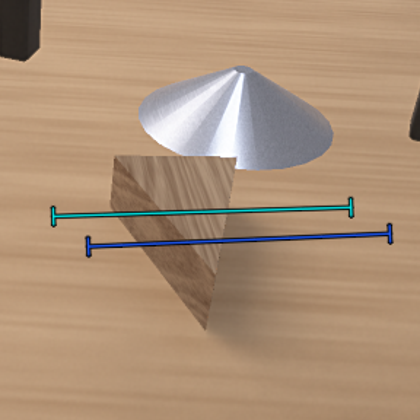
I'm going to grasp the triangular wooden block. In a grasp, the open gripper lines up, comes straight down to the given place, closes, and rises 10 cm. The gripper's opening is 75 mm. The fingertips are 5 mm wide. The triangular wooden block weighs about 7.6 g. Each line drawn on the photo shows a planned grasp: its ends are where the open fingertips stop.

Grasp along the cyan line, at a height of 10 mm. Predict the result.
It's held firmly, and lifts cleanly.
